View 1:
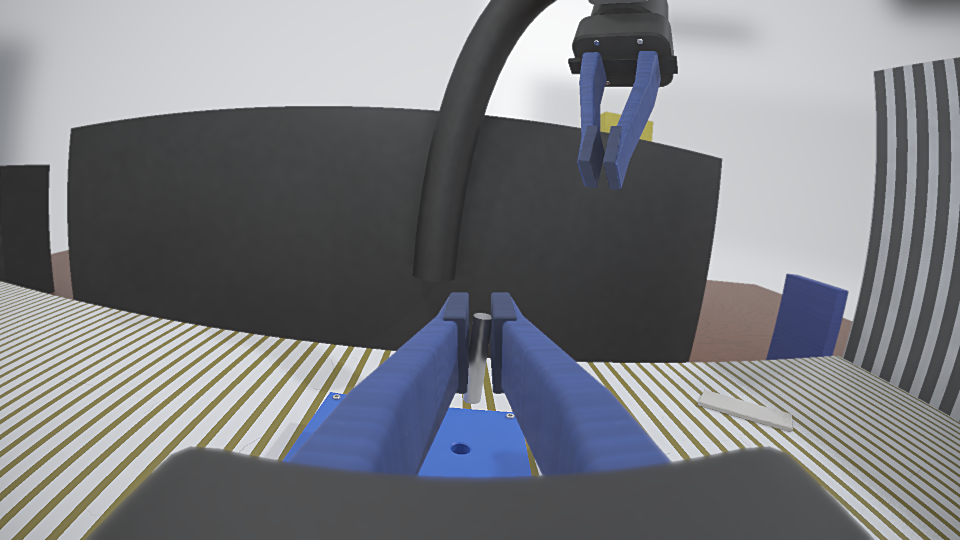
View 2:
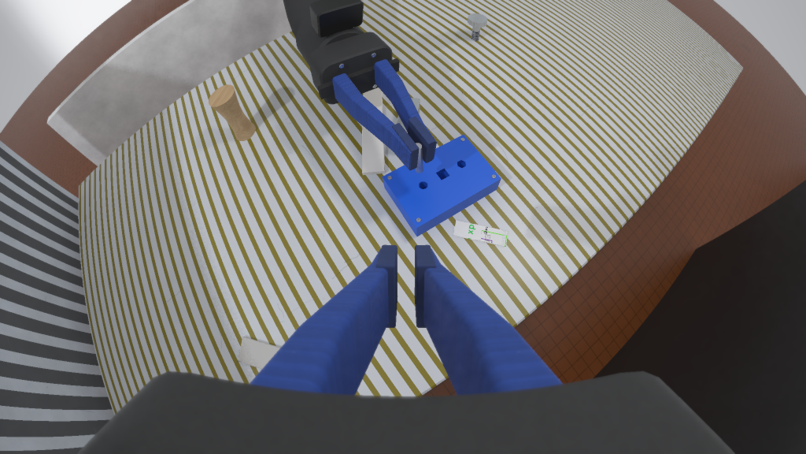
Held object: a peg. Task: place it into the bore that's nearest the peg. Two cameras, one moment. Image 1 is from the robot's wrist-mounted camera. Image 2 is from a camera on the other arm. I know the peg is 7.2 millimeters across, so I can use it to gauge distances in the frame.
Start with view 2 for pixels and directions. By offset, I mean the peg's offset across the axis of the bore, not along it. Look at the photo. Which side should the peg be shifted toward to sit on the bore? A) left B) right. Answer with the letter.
B
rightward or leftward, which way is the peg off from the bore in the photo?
leftward
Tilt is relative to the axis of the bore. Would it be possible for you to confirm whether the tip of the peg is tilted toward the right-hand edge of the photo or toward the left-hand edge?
It is tilted toward the right-hand edge.
